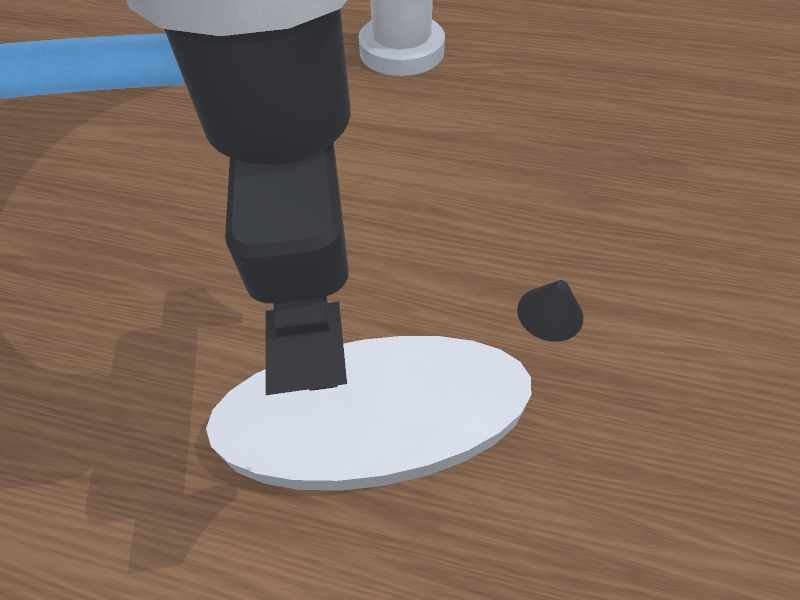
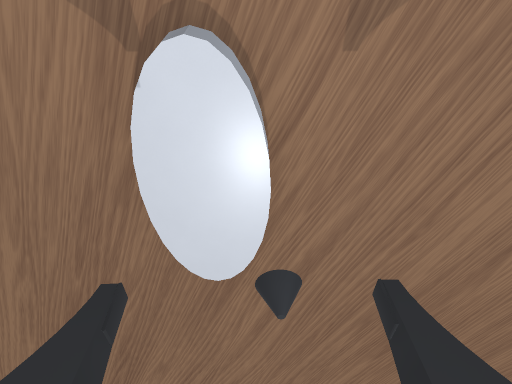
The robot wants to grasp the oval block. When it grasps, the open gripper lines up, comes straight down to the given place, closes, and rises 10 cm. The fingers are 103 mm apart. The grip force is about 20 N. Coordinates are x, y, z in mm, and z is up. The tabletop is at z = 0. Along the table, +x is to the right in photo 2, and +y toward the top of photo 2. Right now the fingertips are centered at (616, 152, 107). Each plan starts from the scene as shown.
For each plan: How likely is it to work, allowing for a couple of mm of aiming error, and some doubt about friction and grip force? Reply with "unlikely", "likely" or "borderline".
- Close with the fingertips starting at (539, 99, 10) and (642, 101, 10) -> likely
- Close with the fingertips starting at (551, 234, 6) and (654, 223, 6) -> unlikely
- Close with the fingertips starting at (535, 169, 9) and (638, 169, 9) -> likely
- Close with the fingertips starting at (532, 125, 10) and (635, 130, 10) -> likely
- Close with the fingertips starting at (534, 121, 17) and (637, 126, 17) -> borderline
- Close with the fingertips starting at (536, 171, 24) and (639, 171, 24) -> unlikely
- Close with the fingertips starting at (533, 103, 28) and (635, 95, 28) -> unlikely
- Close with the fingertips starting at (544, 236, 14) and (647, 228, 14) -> unlikely
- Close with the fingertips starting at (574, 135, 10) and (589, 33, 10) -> unlikely
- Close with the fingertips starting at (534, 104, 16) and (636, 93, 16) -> likely
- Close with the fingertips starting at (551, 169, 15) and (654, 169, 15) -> unlikely
